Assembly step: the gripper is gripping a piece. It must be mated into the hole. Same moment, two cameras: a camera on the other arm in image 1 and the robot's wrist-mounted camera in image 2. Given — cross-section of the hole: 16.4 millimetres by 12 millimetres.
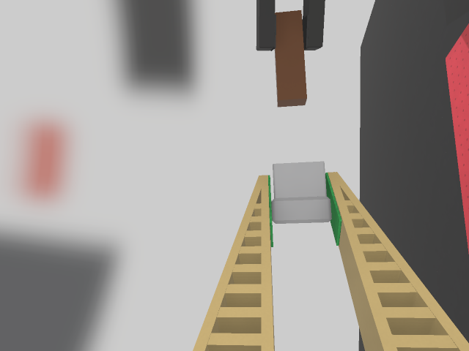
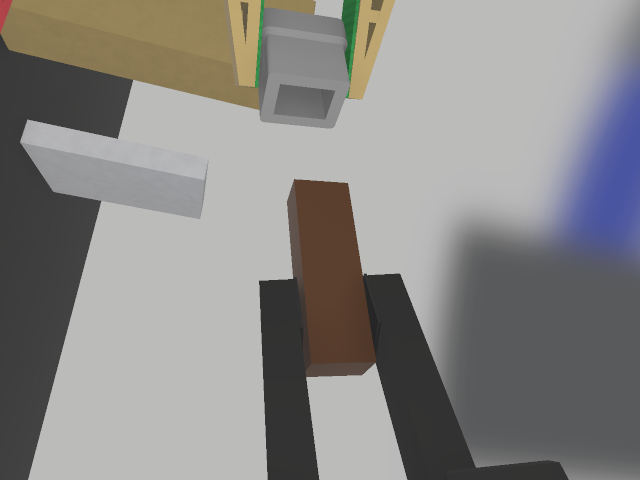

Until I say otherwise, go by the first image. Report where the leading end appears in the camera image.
(291, 102)
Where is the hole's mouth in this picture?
(297, 165)
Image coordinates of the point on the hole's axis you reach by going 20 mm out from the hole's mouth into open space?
(294, 127)
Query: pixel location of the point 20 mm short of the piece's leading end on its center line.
(289, 66)
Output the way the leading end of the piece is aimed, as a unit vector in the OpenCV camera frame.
[0.03, 0.99, -0.14]
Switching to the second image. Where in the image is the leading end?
(316, 192)
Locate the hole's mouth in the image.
(303, 102)
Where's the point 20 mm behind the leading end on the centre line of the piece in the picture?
(324, 258)
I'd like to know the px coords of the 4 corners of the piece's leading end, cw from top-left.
(294, 179), (348, 182), (337, 204), (286, 201)
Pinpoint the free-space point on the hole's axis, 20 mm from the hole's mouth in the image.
(309, 154)
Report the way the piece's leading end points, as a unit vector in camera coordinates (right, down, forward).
[-0.10, -0.86, 0.50]
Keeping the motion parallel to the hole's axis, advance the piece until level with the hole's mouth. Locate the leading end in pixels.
(306, 103)
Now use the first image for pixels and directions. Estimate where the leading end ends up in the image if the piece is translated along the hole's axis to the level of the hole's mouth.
(295, 166)
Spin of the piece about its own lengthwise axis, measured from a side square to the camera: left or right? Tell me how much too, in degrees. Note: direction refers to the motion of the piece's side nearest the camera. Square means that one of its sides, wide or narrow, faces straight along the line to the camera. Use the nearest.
Right, 4 deg
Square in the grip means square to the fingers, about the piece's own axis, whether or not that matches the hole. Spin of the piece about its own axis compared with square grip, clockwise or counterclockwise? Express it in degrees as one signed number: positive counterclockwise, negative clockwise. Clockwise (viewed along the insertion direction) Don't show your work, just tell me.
-9
